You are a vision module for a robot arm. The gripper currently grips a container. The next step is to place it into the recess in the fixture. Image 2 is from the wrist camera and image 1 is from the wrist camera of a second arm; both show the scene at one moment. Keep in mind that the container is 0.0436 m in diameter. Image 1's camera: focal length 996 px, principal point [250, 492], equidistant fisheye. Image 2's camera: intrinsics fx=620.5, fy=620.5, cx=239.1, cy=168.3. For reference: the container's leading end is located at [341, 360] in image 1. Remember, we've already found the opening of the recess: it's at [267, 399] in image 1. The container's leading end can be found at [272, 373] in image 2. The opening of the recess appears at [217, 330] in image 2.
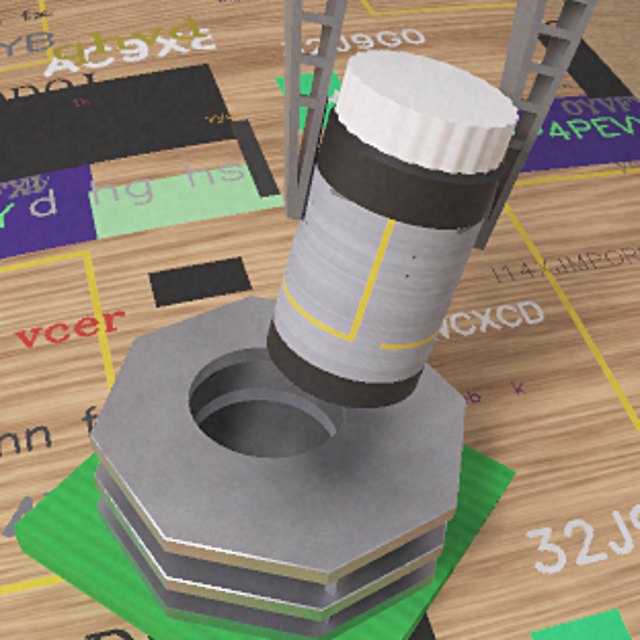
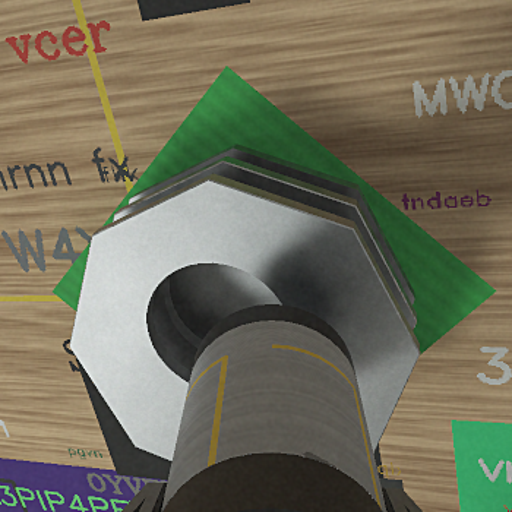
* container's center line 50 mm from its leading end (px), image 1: [394, 206]
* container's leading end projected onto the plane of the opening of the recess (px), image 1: [335, 401]
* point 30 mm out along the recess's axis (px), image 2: [188, 394]
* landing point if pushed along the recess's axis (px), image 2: [281, 340]
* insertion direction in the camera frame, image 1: [-0.05, 0.65, 0.76]
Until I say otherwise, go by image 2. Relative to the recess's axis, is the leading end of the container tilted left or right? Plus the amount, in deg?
left, 8.0 degrees
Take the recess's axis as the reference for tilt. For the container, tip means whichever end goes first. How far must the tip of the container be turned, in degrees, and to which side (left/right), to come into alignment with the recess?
8.0 degrees, right
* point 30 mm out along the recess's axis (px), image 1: [274, 318]
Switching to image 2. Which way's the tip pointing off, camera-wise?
Away from the camera.
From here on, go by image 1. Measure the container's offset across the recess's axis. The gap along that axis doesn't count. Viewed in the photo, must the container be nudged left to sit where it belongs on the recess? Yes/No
Yes
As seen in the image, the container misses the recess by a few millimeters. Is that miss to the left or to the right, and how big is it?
To the right, 19.5 mm
